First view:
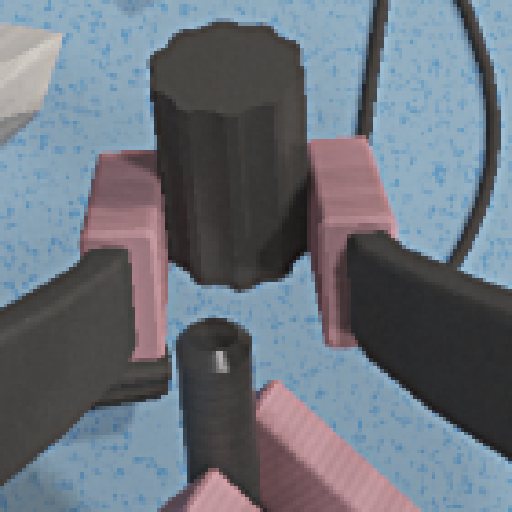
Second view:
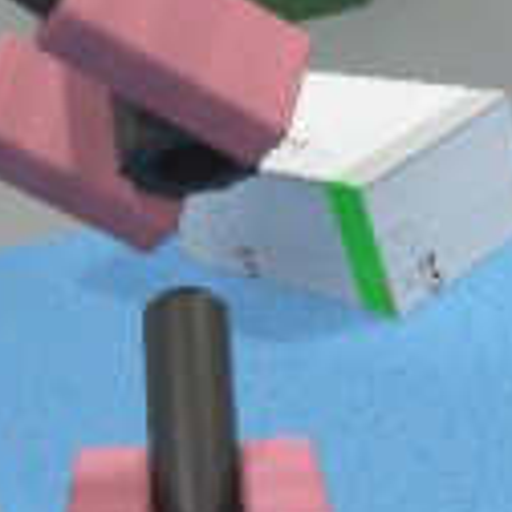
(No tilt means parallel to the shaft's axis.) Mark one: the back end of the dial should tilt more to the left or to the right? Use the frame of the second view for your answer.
right
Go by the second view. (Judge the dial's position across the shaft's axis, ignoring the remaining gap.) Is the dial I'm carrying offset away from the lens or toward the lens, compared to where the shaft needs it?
It's offset toward the lens.
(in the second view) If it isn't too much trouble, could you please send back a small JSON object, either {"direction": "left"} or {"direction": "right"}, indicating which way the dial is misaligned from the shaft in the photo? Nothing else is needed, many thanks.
{"direction": "right"}
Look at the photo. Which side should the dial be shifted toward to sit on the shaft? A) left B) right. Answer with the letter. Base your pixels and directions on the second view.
A
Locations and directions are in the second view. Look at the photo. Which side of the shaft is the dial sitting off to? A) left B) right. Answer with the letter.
B
